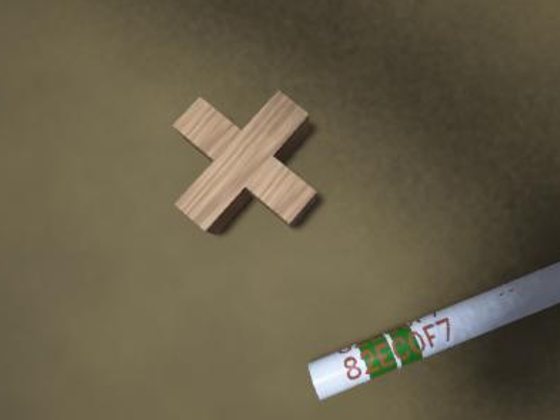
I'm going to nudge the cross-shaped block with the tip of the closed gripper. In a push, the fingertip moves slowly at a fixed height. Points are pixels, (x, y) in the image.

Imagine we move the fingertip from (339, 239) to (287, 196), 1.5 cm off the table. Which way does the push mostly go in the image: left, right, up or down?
left

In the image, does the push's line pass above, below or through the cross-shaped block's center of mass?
Through it

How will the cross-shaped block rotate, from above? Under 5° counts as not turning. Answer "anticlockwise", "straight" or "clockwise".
straight
